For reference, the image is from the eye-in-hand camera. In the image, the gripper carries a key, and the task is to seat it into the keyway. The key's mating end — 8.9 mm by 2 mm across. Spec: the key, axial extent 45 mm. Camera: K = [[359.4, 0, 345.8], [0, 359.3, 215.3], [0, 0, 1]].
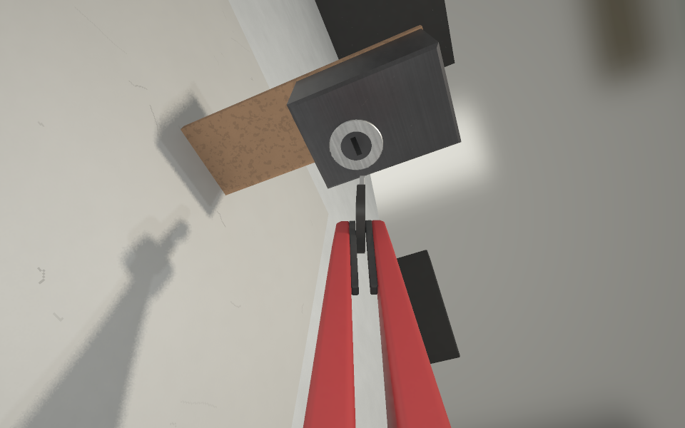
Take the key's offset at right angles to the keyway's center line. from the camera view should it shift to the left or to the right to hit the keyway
to the left

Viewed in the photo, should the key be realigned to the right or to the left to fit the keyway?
Left

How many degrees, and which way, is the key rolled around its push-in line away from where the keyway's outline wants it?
20° clockwise.

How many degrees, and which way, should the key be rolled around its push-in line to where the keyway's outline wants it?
20° counterclockwise.

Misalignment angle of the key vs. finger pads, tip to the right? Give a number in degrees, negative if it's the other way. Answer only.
4

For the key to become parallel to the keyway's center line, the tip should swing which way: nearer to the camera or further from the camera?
nearer

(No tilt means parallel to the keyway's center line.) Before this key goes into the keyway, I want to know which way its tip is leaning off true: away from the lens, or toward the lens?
Away from the lens

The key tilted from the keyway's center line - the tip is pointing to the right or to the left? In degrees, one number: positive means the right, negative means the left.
3

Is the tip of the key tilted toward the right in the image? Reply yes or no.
yes

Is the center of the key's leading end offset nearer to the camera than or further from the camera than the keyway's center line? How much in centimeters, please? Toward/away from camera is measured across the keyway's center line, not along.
0.90 cm further
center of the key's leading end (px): (362, 182)
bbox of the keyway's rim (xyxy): [350, 136, 362, 155]
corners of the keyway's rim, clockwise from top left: (350, 138), (355, 136), (362, 153), (357, 155)
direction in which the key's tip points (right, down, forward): [0.05, -0.46, 0.89]
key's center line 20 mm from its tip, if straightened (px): (364, 206)
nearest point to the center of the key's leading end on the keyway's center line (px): (357, 164)
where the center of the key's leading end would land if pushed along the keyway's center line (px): (360, 162)
